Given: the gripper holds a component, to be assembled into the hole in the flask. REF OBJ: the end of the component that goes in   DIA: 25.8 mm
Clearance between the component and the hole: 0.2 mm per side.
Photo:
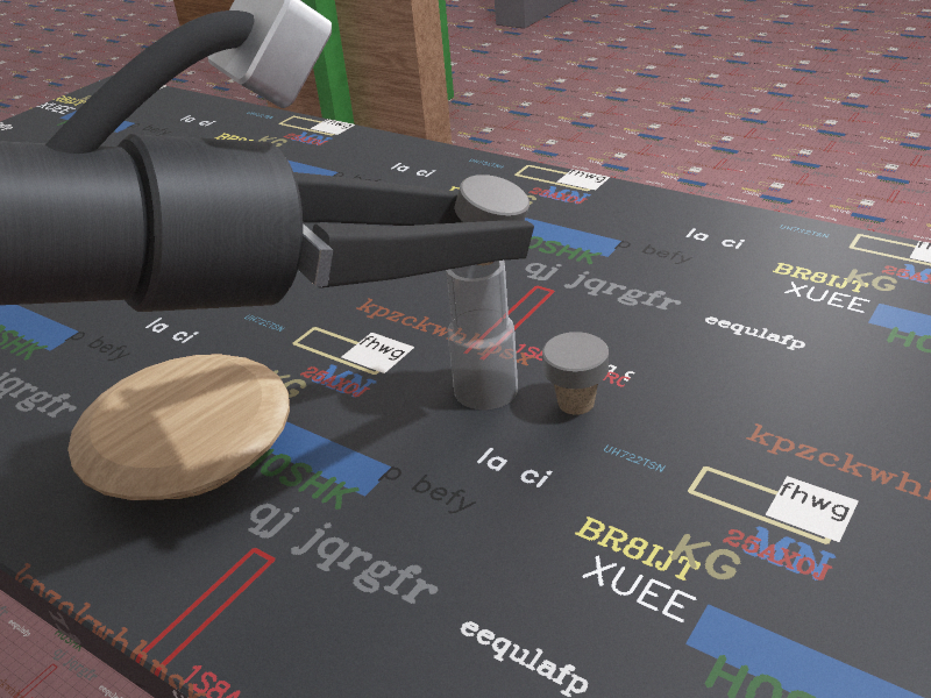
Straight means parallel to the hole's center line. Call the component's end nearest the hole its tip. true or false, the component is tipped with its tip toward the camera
false
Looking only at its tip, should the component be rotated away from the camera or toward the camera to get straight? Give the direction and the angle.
Toward the camera, 5°
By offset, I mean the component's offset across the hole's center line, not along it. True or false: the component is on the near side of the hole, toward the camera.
True
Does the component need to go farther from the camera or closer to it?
Farther from the camera, by 4 mm.
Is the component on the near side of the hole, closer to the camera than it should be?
Yes
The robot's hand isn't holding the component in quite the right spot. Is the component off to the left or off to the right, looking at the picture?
It's off to the right.
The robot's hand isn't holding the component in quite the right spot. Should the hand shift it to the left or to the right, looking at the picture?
It should shift it to the left.
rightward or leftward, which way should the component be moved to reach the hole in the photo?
leftward
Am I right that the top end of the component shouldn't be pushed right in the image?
Yes
